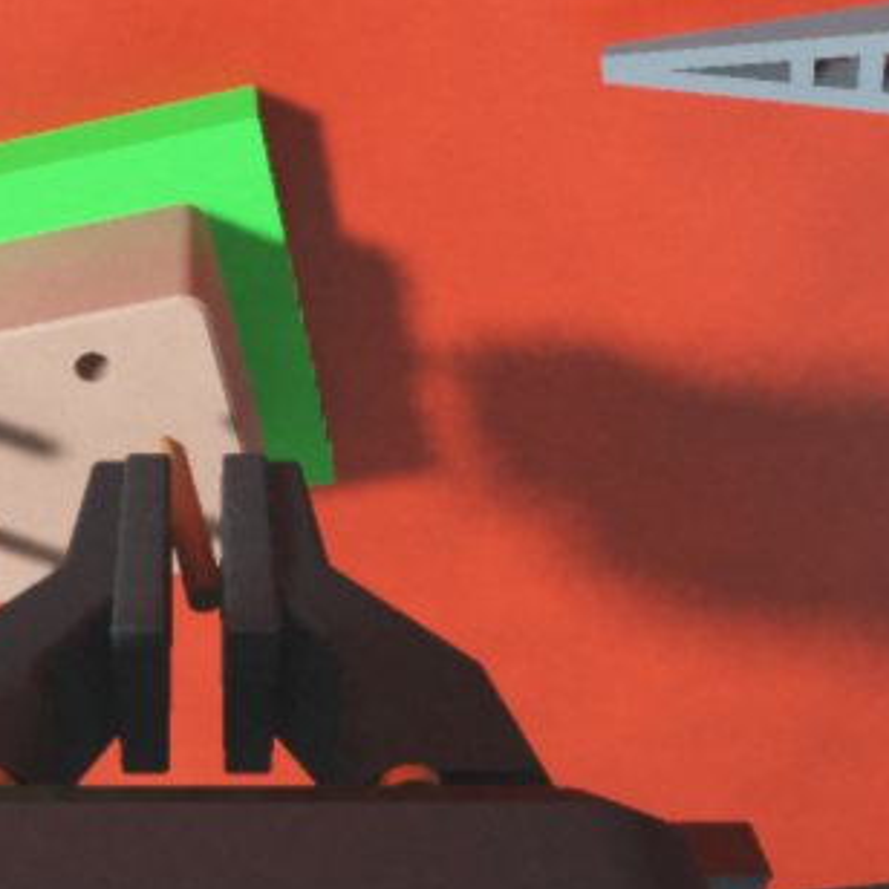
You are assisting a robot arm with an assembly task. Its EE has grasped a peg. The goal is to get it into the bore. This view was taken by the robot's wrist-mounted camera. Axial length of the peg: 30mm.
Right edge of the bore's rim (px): [111, 369]
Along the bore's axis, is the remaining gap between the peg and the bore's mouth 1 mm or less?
No
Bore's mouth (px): [93, 368]
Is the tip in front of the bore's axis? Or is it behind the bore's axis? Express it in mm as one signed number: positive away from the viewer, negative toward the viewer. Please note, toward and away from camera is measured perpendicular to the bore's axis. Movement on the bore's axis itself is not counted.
4.3
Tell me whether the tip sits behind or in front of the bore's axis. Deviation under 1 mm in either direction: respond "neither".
Behind
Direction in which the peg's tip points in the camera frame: [-0.19, -0.59, 0.78]
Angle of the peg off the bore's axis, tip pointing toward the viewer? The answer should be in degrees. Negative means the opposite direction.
0.0
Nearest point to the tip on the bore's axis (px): [88, 410]
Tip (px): [165, 440]
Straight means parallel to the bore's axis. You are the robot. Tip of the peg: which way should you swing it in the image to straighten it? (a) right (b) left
a
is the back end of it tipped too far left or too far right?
right
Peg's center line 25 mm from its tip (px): [199, 570]
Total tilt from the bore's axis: 10.8°
